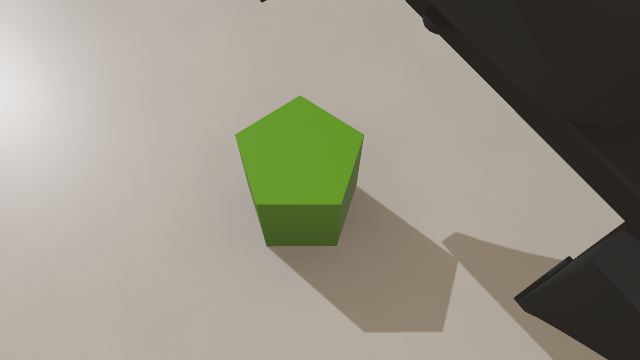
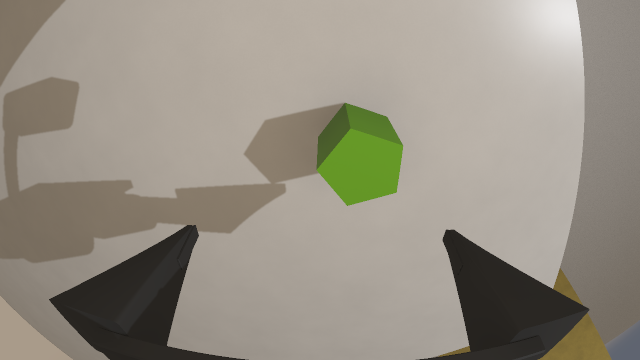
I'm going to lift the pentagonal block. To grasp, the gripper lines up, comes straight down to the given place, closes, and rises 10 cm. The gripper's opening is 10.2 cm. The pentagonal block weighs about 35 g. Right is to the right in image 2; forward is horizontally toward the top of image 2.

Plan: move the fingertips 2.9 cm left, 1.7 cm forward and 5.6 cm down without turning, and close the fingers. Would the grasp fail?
Yes

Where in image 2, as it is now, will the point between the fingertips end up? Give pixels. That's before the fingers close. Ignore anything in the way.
(266, 137)

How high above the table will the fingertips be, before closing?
1.0 cm

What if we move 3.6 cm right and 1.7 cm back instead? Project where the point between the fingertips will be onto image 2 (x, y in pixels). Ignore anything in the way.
(402, 262)

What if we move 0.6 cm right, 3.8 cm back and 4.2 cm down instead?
(330, 234)

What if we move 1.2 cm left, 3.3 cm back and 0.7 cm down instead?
(295, 273)
